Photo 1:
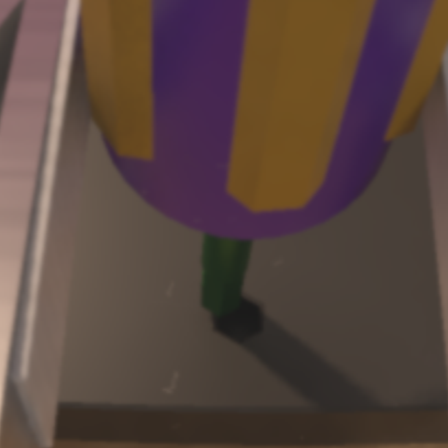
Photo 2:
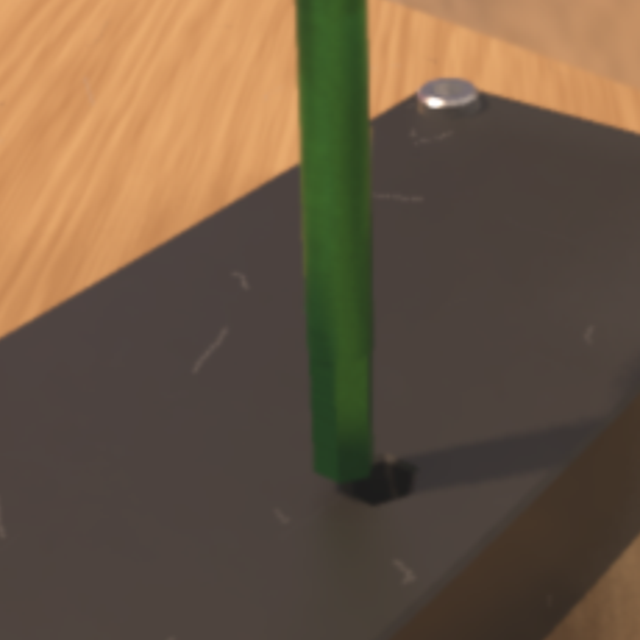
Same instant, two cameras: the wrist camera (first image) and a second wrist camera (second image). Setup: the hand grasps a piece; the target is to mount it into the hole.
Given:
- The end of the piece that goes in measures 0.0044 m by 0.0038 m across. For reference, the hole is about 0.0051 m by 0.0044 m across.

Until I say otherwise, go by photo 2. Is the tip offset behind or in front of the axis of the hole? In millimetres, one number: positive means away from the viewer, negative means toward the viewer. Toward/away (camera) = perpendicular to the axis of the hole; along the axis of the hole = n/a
-0.4

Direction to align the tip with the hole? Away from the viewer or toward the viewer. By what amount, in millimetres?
0.4 mm away

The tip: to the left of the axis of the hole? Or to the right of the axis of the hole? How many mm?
2.4 mm left

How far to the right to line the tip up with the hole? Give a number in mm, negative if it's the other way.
2.4

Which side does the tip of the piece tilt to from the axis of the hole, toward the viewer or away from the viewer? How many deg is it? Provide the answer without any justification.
3.3 deg toward

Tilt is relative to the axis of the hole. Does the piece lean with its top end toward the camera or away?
away

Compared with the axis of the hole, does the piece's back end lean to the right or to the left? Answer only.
Right

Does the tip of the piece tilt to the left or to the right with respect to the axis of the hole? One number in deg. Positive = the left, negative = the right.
2.5
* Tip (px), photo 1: (219, 297)
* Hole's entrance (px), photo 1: (238, 316)
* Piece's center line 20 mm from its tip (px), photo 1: (230, 217)
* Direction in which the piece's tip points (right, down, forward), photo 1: [-0.05, 0.54, 0.84]
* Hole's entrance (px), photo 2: (379, 478)
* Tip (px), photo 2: (344, 467)
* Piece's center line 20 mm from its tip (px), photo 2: (336, 209)
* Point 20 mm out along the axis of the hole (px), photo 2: (362, 234)
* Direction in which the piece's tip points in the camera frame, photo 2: [0.02, 0.95, 0.30]
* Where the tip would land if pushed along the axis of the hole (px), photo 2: (345, 484)
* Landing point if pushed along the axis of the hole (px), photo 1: (220, 302)

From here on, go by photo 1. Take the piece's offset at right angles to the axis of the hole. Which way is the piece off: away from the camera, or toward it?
away

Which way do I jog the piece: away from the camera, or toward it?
toward
